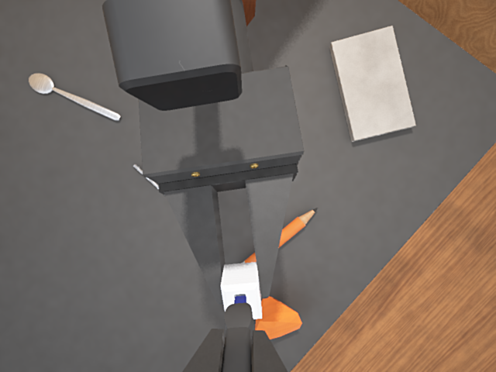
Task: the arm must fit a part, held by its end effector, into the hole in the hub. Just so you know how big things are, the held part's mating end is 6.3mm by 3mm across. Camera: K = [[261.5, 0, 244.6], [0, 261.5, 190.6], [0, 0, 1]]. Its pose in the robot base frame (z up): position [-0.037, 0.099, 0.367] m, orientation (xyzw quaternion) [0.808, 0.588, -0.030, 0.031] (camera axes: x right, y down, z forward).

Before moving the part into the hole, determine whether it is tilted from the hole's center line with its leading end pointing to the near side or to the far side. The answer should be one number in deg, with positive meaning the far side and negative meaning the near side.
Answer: 0
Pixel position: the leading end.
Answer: (240, 298)
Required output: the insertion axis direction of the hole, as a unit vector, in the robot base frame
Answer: [-0.28, 0.02, -0.96]
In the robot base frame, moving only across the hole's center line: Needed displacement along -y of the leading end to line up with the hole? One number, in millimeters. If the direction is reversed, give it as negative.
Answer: 2
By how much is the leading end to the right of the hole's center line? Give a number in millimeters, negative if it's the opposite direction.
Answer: 0
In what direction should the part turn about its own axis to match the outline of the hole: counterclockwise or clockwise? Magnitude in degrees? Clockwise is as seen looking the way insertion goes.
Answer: 0 degrees
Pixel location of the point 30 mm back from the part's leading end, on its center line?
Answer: (237, 349)
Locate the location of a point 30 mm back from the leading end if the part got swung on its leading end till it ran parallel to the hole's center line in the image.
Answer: (238, 349)
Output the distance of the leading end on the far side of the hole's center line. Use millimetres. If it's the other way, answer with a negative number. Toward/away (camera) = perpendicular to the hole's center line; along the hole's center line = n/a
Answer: -4
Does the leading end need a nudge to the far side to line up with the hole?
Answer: Yes
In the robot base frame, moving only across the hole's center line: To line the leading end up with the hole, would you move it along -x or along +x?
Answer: +x
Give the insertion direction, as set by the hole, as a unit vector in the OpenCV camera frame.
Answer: [0.02, -0.28, 0.96]
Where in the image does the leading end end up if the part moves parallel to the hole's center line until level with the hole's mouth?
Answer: (241, 290)
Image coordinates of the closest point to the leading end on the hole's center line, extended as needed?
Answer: (239, 304)
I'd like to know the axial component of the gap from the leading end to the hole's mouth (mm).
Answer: 6 mm
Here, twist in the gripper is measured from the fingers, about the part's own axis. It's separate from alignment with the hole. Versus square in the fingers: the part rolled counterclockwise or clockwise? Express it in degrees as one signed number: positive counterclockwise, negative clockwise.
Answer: 8
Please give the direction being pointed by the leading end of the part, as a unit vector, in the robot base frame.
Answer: [-0.27, 0.02, -0.96]
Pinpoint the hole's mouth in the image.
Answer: (240, 296)
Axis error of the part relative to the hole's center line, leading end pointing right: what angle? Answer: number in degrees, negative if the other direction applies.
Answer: 0
